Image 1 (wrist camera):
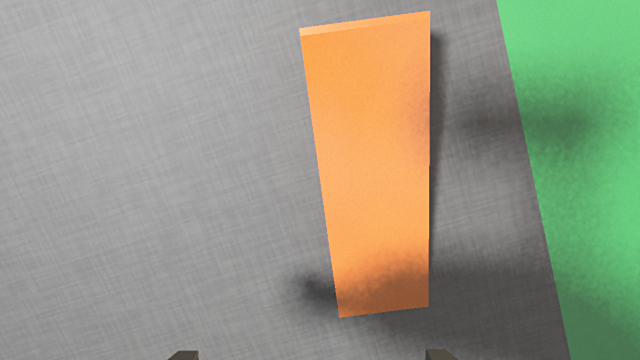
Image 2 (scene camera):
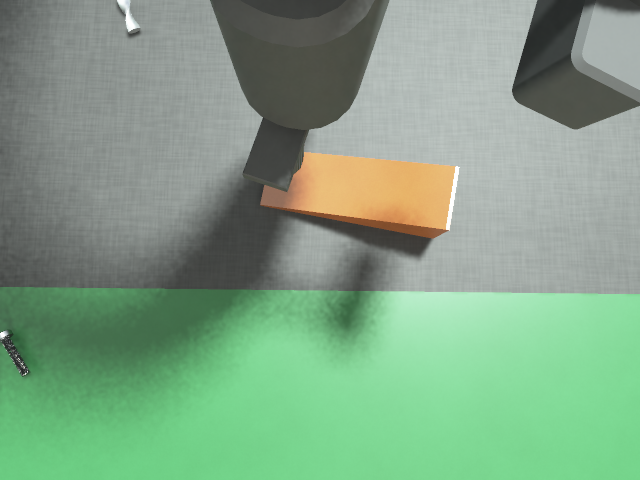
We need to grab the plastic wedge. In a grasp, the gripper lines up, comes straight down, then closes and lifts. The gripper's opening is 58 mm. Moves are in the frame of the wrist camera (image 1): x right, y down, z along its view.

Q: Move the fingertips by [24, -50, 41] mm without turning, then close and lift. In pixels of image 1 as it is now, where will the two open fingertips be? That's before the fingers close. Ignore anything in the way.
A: [298, 165] and [465, 165]

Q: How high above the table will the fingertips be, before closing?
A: 15 mm

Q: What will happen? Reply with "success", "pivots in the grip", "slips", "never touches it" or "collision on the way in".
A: success

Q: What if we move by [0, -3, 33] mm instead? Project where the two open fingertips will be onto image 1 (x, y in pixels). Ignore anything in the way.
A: [226, 308] and [401, 308]
